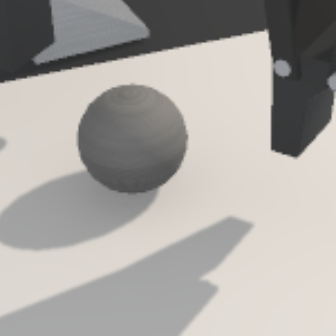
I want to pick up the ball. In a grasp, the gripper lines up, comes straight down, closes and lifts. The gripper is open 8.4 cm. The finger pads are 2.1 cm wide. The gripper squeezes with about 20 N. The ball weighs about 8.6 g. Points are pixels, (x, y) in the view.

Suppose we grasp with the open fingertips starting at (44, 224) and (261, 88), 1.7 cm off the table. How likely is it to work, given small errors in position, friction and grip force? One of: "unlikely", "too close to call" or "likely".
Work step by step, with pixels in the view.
Way in: clear.
The fingers overlap it by 1.3 cm from their tips.
Width at the pads: 2.8 cm
Once gripped, the pads press on it about 15° from head-on.
Weight: about 8.6 g
Center of mass: (132, 139), 0.8 cm horizontally from the middle of where it's gripped
The pads can hold that.
Answer: likely
